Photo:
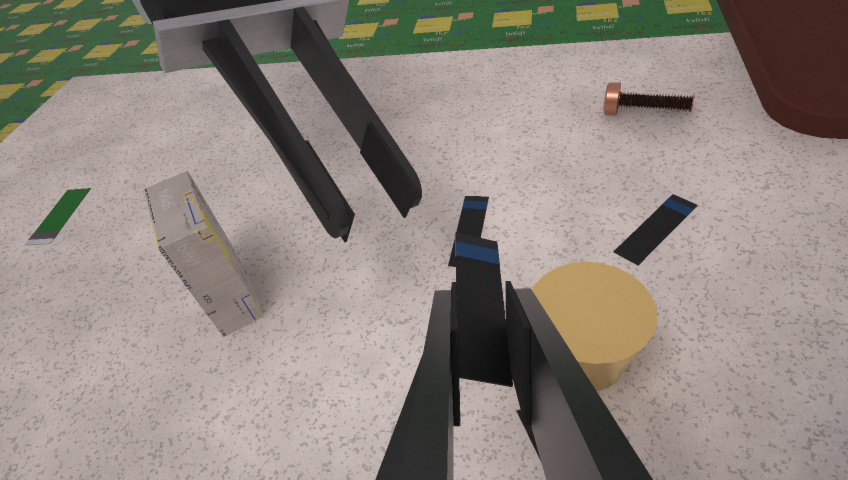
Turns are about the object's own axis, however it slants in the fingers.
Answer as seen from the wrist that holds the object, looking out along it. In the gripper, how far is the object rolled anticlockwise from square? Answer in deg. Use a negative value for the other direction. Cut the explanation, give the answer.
-18.2
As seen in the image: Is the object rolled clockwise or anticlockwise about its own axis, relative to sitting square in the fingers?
Clockwise
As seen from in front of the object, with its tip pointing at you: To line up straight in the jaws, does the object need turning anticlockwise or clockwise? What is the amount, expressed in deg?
Clockwise, 18.2°
